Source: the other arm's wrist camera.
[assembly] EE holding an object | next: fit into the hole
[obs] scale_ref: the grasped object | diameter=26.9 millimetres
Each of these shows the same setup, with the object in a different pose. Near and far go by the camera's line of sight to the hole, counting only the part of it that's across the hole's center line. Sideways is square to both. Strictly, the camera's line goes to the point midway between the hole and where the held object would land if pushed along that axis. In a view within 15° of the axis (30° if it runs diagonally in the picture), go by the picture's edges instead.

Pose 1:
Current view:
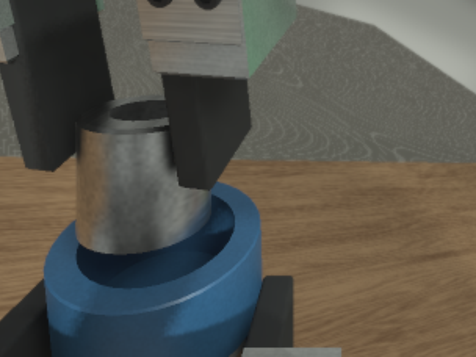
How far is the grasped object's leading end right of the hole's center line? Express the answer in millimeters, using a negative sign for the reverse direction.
-2

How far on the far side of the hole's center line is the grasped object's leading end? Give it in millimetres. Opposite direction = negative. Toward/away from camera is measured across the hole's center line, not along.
+1

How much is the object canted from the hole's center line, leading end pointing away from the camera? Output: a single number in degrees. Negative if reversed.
-6

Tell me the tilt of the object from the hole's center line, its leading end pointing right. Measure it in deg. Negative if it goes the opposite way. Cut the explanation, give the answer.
-4
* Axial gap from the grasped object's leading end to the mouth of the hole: 3 mm

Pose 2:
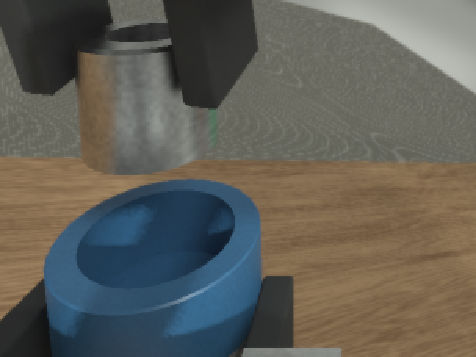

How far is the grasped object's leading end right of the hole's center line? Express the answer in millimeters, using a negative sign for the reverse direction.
0

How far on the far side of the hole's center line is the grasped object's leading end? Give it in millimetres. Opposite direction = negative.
0

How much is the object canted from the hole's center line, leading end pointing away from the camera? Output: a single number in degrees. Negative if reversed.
0

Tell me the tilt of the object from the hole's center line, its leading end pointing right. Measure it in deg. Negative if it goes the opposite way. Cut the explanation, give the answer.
0
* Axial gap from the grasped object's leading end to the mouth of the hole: 21 mm

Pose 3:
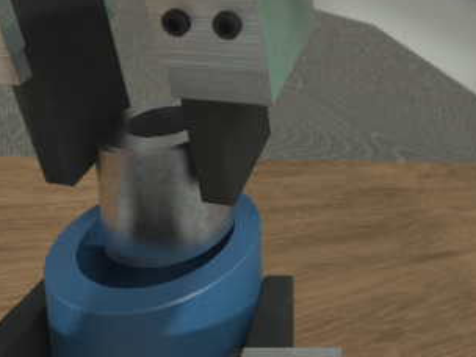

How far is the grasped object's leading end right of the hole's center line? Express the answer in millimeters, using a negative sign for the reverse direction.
+3

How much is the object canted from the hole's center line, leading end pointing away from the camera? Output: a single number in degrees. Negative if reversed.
-1

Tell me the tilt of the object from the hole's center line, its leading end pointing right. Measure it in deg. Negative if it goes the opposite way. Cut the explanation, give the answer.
+1
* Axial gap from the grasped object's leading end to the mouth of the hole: 2 mm

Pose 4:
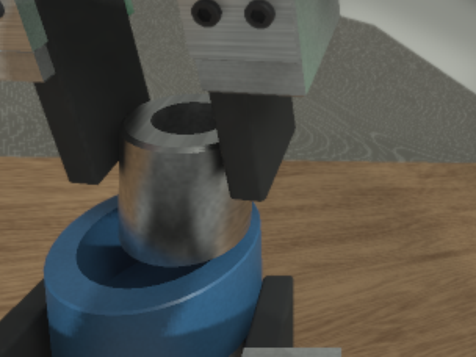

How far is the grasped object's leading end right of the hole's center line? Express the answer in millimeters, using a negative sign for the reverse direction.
+6

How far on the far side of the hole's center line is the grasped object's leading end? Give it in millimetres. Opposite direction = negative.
-3

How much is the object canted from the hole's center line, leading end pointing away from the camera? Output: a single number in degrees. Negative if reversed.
+2

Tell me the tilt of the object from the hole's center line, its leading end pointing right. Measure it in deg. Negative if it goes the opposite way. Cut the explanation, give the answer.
-4
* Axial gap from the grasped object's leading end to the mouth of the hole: 3 mm
